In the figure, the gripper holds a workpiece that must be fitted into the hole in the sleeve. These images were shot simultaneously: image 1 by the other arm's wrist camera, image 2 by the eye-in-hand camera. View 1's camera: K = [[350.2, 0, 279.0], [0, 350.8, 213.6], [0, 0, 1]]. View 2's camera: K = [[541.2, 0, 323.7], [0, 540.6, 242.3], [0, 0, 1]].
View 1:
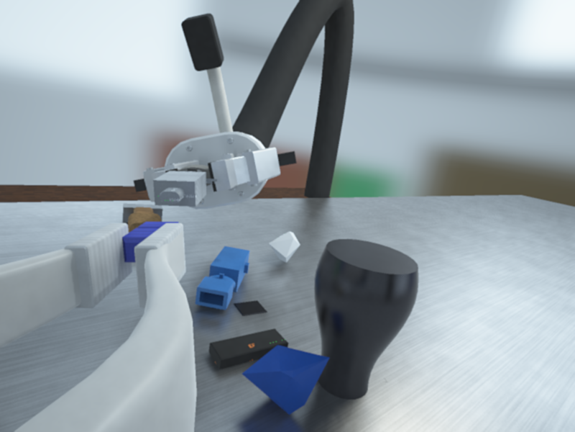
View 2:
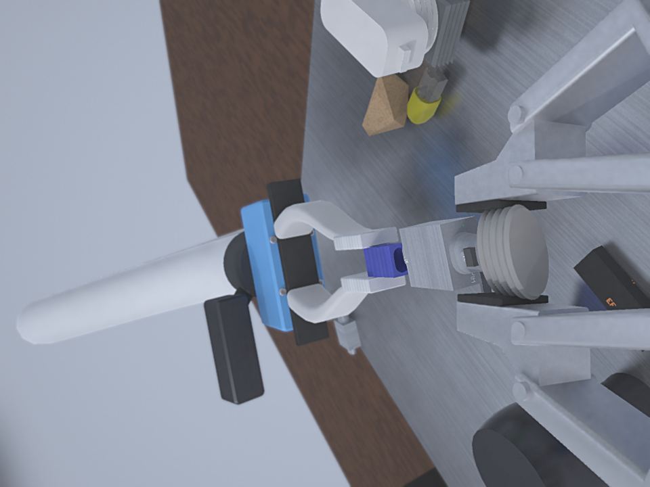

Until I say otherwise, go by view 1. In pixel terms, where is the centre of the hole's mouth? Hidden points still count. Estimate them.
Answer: x=163, y=232
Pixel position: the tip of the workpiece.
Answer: x=169, y=197
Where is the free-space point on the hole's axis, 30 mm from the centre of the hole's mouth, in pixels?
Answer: x=182, y=216
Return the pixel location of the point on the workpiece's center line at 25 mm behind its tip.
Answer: x=183, y=186
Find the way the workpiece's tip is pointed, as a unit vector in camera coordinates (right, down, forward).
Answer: [0.00, 0.29, -0.96]
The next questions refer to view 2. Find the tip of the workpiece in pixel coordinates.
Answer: x=410, y=253
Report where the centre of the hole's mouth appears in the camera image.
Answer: x=401, y=259
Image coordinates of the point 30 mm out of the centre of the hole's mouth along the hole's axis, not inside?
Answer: x=443, y=259
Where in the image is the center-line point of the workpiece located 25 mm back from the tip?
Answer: x=445, y=253
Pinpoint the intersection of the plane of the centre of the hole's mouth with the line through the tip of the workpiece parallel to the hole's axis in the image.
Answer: x=377, y=255
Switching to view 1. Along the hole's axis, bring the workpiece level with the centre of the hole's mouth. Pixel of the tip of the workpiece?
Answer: x=151, y=207
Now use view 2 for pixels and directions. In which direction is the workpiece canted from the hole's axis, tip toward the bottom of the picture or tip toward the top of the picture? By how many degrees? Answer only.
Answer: 1° up
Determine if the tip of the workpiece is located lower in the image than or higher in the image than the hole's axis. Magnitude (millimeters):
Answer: 2 mm higher
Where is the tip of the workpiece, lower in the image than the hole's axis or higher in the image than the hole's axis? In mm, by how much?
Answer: 2 mm higher
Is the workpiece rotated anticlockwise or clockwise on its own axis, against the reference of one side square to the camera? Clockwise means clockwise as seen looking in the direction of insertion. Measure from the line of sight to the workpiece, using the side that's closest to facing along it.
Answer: Anticlockwise
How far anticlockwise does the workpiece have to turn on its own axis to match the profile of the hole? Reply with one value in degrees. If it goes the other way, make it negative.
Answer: -2
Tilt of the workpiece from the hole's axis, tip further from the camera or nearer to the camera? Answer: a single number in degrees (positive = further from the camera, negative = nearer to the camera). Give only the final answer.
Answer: 4
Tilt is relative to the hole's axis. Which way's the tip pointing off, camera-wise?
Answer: Away from the camera.
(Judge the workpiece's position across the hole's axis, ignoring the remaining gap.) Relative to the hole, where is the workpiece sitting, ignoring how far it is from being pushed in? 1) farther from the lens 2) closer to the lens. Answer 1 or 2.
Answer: 2
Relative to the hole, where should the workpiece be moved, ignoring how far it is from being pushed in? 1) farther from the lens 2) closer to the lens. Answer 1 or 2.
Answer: 1
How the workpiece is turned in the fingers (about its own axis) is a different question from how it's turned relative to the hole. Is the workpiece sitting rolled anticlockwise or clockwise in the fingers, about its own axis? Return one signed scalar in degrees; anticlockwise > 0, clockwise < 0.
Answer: 12
